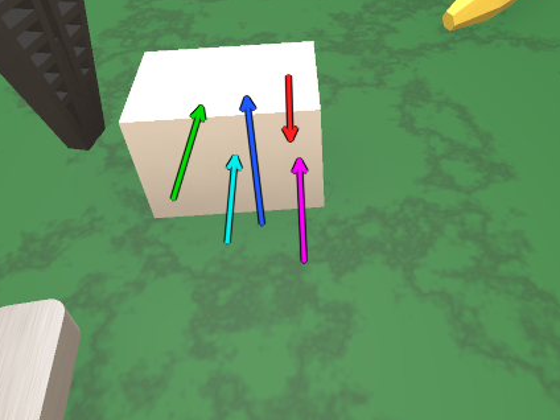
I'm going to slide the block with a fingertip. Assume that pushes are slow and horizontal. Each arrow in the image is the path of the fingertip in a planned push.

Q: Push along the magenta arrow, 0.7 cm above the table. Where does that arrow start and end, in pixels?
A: From [304, 260] to [299, 160]

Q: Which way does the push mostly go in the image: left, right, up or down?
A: up

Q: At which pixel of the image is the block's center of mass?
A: [234, 129]

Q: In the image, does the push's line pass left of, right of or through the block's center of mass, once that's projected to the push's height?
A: Right of it

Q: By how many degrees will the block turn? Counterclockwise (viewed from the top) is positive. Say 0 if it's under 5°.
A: 39
